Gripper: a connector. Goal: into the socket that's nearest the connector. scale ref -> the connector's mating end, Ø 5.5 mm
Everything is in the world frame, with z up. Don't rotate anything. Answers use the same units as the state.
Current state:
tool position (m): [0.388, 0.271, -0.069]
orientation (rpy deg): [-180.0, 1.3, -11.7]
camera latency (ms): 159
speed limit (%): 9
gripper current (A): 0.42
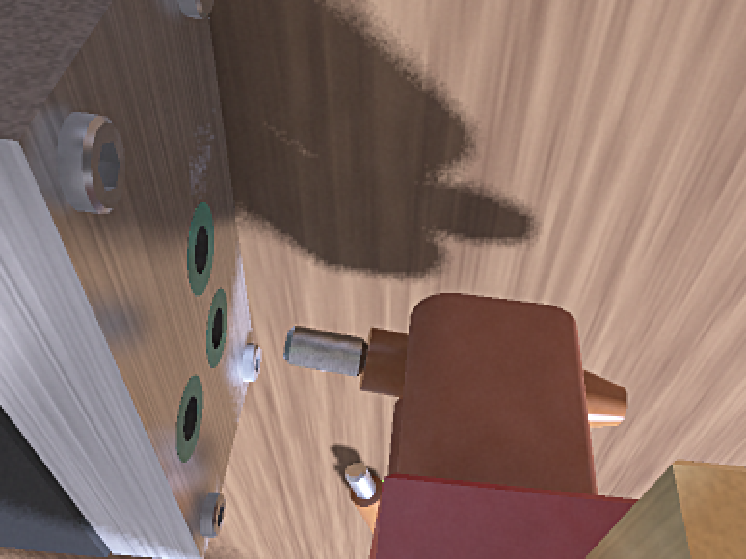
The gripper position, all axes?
[0.388, 0.271, -0.069]
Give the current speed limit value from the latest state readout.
9%
